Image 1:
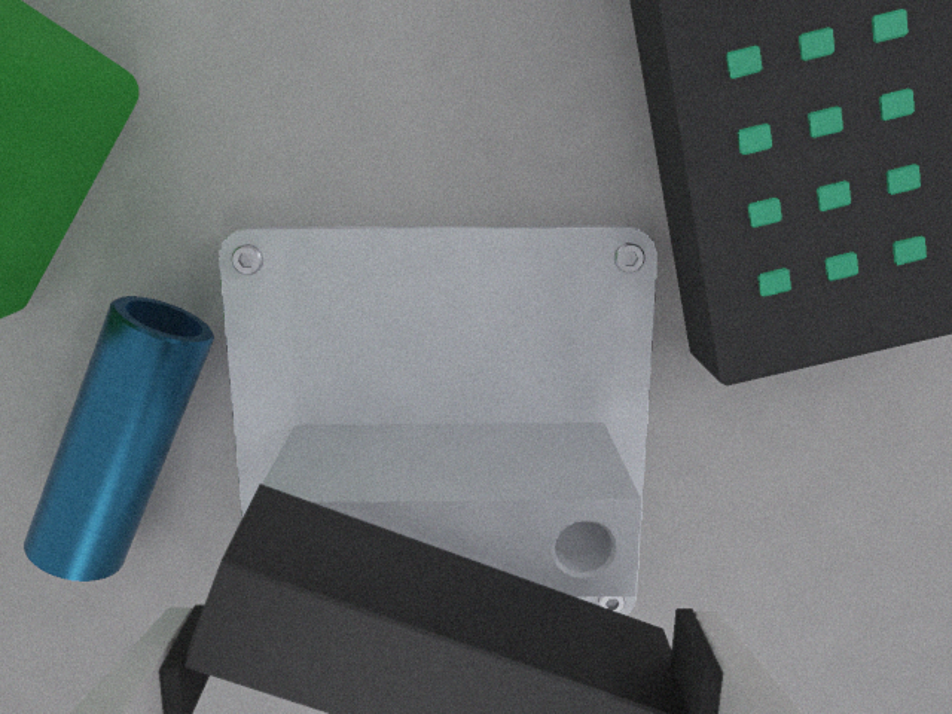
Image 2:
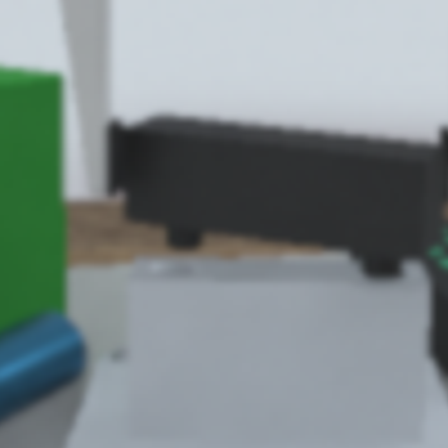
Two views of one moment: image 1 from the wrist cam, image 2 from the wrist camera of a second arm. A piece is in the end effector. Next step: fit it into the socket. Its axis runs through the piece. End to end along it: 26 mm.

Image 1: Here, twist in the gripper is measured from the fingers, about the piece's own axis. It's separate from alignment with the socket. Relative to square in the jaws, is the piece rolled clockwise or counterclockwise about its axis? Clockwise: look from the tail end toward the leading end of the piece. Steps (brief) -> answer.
Across its leading end, its midline runs from (292, 522) to (595, 629)
Square in the fingers, that would run from (283, 576) to (611, 578)
So it's rolled about 22° clockwise
Final answer: Clockwise
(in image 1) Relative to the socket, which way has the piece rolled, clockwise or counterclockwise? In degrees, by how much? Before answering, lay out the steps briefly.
Across its leading end, its midline runs from (292, 522) to (595, 629)
Matched to the socket, that would run from (284, 579) to (611, 575)
So it's rolled about 23° clockwise
Final answer: 23° clockwise
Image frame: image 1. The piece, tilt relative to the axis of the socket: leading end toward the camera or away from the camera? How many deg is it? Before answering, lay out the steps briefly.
If it were straight, the piece would be seen about 31° from end-on
It's seen about 34° from end-on
Its tail end leans 34 - 31 = 3° away from the camera, so its leading end points toward the camera
Final answer: 3° toward
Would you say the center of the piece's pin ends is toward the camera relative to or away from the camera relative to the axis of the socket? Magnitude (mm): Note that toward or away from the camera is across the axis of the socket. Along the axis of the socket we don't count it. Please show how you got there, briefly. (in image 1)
Image 1: leading end at (448, 577), socket at (447, 550)
Image 2: leading end at (280, 260), socket at (279, 270)
Let g be the gap along the axis, d the offset away from image 1's camera, and s the offset to the right in image 1
s ≈ 0.2 mm
In image 1 it looks 4.1 mm out along the axis: 0.49 g + 0.87 d = 4.1
In image 2 it looks 2.1 mm out along the axis: 0.96 g - 0.27 d = 2.1
Solving: g = 3.0 mm, d = 3.0 mm
Final answer: 3.0 mm away
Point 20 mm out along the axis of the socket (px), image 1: (445, 625)
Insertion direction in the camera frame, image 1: [-0.02, -0.28, 0.96]
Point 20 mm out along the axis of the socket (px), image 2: (281, 176)
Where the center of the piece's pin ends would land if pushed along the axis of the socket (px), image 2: (280, 274)
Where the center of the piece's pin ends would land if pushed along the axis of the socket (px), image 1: (448, 567)
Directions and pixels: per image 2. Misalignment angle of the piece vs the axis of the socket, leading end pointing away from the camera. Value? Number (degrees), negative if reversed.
3
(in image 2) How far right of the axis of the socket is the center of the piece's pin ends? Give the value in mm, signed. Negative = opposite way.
0.2
